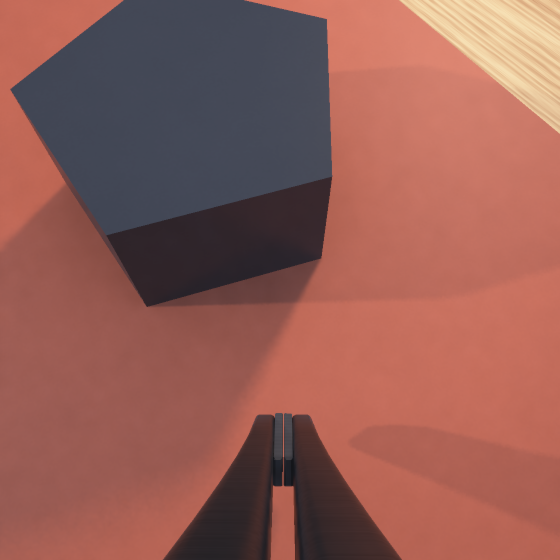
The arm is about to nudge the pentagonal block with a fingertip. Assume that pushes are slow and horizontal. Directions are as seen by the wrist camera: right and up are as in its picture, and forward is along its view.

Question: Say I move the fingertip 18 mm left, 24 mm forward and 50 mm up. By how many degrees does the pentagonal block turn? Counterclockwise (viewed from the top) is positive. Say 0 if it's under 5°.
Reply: 0

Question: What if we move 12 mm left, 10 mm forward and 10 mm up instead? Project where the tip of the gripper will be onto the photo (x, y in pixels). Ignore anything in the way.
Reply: (237, 373)

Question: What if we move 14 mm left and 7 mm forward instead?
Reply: (228, 417)

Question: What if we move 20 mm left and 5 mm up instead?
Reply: (198, 403)

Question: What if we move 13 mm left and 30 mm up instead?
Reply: (227, 297)
